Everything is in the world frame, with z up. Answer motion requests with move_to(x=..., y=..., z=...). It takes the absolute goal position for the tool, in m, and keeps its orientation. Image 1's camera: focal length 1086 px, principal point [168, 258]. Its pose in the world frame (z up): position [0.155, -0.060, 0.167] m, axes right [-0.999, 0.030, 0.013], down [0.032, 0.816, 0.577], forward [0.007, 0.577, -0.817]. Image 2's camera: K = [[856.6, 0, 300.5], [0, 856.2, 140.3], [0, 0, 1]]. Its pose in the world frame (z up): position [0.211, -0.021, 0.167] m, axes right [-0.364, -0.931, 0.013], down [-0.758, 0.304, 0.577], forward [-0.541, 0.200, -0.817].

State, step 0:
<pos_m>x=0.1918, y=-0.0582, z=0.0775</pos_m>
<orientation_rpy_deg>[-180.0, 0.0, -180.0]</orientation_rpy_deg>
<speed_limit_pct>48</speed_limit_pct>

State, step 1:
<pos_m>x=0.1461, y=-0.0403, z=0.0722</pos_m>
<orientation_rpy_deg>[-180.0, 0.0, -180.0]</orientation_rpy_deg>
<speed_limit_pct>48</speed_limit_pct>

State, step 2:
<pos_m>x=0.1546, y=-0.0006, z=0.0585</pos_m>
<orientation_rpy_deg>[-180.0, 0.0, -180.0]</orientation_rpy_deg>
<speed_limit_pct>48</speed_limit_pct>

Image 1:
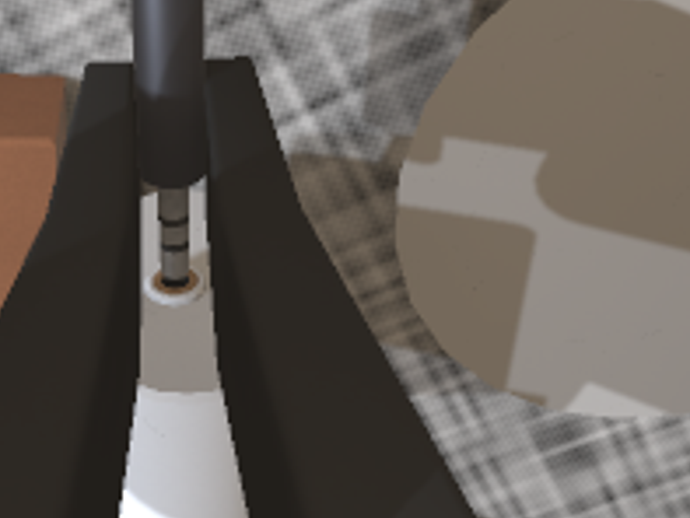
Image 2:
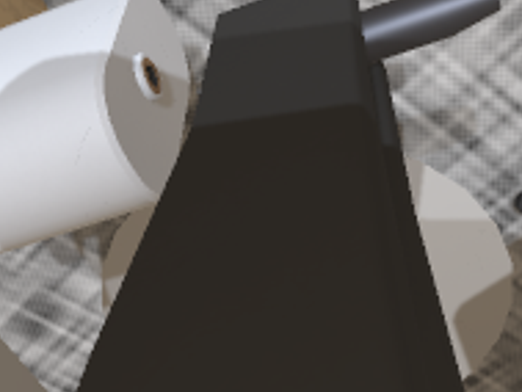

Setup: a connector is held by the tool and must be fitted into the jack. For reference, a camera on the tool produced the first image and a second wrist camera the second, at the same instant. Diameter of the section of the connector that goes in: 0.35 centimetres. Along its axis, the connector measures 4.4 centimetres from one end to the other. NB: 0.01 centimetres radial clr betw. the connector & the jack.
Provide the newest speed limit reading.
48%
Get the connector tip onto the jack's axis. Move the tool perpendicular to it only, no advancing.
move_to(x=0.1546, y=-0.0006, z=0.0475)
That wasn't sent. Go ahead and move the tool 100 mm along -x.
move_to(x=0.0546, y=-0.0006, z=0.0585)
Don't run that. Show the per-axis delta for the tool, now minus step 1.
x=0.0085, y=0.0397, z=-0.0137
